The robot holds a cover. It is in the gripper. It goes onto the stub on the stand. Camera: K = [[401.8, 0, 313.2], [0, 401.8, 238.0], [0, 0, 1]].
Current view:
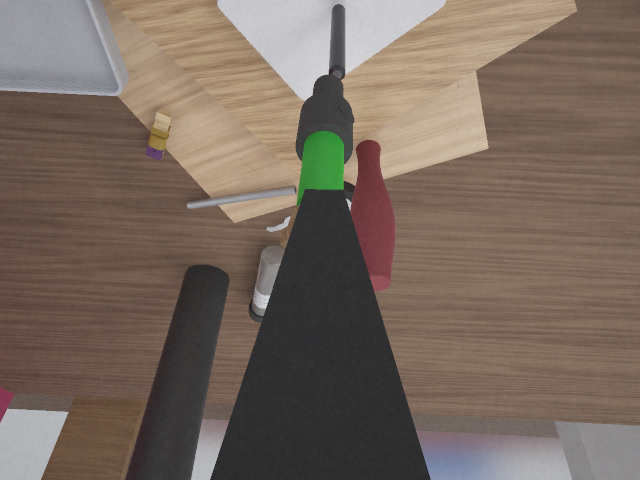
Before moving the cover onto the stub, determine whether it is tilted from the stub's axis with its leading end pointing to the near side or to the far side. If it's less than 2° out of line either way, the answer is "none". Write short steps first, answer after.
If it were straight, the cover would be seen about 31° from end-on
It's seen about 28° from end-on
Its tail end leans 31 - 28 = 3° to the near side, so its leading end points to the far side
Final answer: far side
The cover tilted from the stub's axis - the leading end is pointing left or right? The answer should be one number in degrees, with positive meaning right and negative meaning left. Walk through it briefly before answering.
Leading end at (328, 88)
50 mm back along its center line: (323, 162)
If it were straight, that would be at (324, 167)
The difference has a component of 1.9 px left
At about 2.9 px/mm, that's 1.9 / 2.9 = 0.7 mm
Its tail end leans asin(0.7 / 50) = 1° that way, so its leading end points right
Final answer: 1
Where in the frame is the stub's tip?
(337, 74)
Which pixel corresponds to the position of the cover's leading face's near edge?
(328, 74)
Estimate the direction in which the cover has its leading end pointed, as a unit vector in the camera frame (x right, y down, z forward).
[0.06, -0.75, 0.66]
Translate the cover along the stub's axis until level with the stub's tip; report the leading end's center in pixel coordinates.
(329, 74)
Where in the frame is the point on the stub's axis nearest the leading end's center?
(336, 88)
